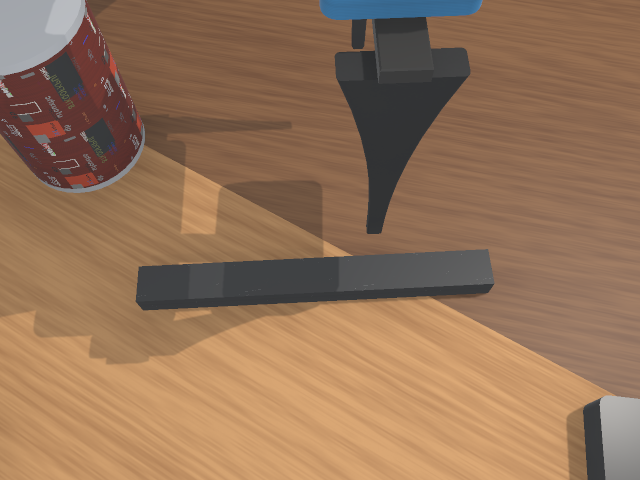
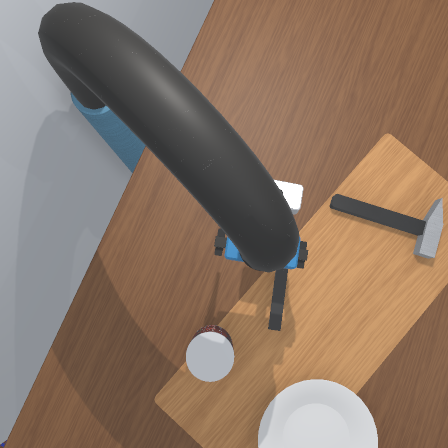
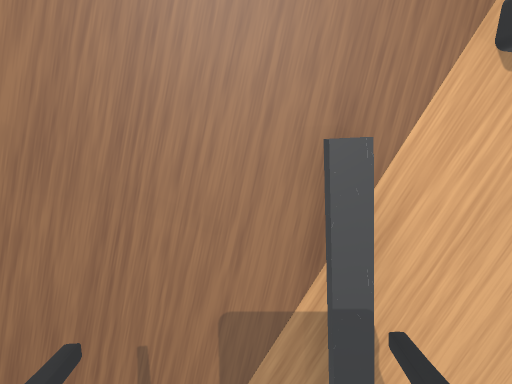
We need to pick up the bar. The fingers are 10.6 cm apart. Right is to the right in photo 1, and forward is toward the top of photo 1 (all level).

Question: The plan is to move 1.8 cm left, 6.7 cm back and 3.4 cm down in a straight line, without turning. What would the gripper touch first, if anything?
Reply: Nothing
